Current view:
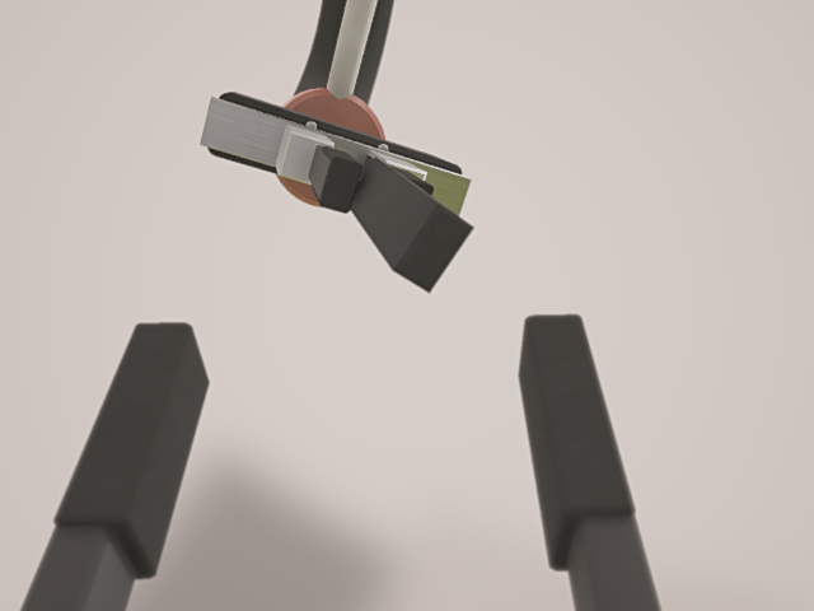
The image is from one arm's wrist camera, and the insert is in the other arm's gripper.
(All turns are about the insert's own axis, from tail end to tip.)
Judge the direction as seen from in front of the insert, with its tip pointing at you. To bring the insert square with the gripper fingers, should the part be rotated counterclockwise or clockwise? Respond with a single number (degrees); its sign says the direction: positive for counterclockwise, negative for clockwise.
16
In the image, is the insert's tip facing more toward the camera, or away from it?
Toward
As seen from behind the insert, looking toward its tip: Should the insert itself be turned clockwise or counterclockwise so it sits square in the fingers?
Clockwise
